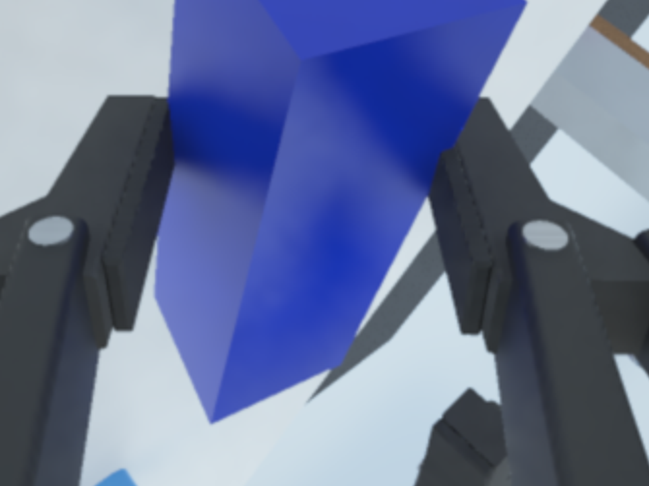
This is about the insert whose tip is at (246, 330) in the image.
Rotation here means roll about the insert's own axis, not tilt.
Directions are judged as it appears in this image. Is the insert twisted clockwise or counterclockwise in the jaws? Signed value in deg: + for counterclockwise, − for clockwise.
29

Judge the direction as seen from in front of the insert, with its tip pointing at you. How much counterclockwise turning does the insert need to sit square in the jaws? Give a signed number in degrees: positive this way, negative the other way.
29
